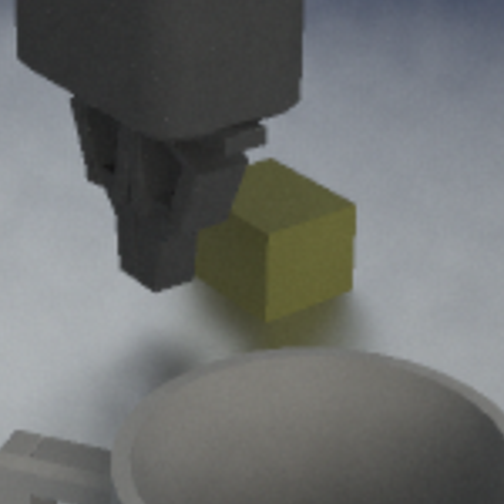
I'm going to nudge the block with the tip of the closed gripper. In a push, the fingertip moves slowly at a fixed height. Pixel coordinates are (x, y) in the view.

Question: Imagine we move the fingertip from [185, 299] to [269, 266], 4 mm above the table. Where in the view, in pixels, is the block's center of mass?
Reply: [268, 237]

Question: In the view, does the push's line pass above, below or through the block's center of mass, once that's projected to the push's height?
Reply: Through it

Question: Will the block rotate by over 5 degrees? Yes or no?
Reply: No
